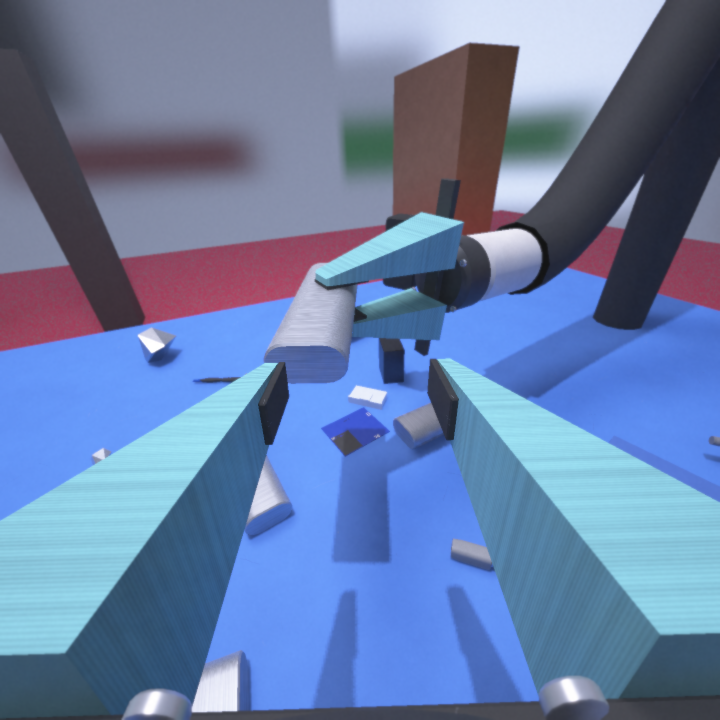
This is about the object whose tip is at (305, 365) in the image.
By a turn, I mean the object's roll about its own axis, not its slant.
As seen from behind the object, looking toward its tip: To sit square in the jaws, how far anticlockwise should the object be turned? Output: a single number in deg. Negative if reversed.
+5

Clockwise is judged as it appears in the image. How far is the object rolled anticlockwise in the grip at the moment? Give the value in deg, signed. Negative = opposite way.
+5

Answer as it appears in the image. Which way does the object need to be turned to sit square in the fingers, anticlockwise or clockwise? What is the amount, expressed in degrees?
5° clockwise
